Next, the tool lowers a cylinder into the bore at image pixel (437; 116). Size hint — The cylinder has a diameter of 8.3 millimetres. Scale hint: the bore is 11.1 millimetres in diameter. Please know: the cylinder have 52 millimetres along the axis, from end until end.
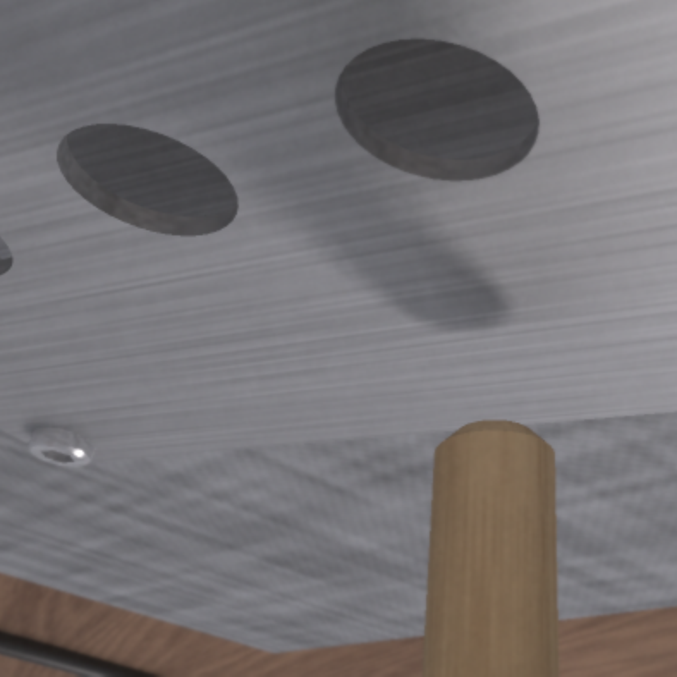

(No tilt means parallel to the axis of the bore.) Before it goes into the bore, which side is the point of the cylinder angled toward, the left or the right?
It's angled toward the left.
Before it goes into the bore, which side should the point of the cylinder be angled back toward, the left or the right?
It should be angled back toward the right.
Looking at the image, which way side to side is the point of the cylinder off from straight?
Left
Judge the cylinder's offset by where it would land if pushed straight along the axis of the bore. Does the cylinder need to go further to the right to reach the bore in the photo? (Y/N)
N
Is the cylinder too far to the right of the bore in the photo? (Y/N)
Y
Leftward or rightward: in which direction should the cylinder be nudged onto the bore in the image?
Leftward
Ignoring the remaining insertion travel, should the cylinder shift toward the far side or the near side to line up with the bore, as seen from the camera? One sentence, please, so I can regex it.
It should shift toward the near side.
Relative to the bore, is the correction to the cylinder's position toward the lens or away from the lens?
Toward the lens
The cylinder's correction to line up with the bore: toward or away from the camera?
Toward
